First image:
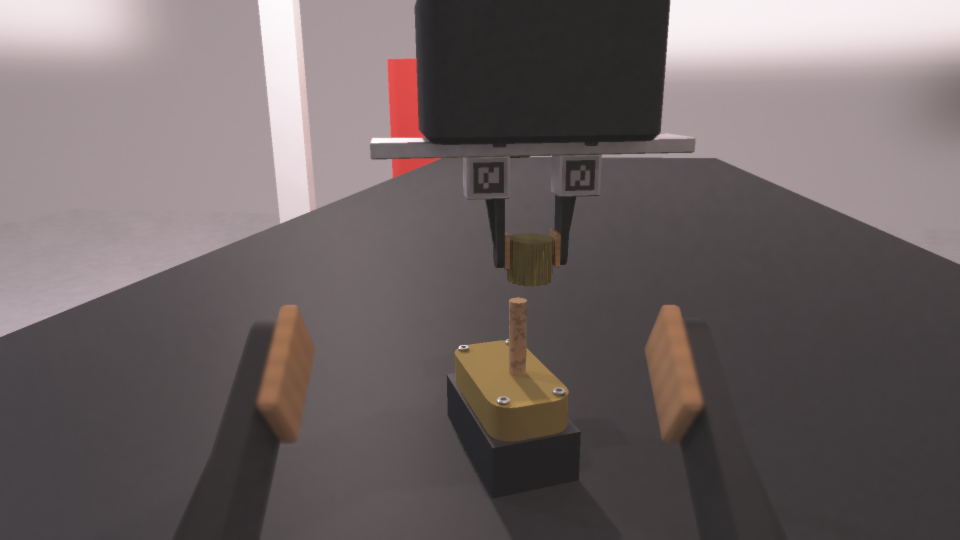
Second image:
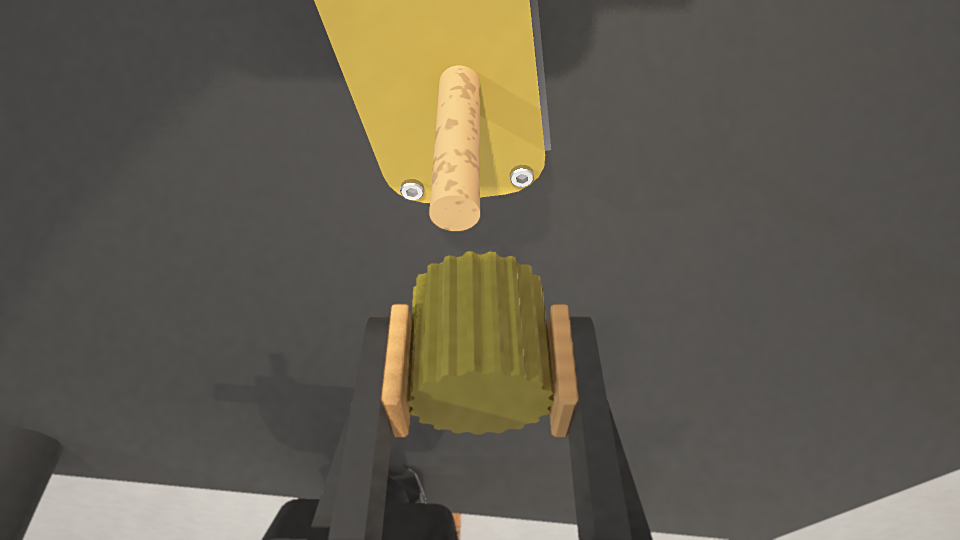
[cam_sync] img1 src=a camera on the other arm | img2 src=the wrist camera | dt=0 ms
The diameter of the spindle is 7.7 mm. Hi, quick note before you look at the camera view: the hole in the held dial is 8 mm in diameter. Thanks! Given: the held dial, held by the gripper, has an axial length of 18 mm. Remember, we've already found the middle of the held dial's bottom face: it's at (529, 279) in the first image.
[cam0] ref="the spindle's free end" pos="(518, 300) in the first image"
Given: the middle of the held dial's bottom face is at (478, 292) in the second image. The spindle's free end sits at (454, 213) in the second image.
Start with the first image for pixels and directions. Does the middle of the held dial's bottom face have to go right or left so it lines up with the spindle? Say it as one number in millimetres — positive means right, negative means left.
-4.6
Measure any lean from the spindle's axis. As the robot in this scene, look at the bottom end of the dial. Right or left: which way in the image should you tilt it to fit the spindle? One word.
right
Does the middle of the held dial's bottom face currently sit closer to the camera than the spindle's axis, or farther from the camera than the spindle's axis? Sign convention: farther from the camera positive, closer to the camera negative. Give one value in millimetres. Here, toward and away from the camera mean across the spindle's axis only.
-4.5
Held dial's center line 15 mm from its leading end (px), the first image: (530, 245)
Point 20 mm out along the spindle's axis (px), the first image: (518, 255)
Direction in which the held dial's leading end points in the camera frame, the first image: [-0.02, 0.96, 0.29]
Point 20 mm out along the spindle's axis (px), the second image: (450, 323)
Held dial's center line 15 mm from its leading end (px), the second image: (480, 385)
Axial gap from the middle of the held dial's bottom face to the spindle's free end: 10.8 mm
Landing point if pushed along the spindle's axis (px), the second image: (478, 237)
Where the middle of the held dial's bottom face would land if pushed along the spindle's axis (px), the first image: (528, 303)
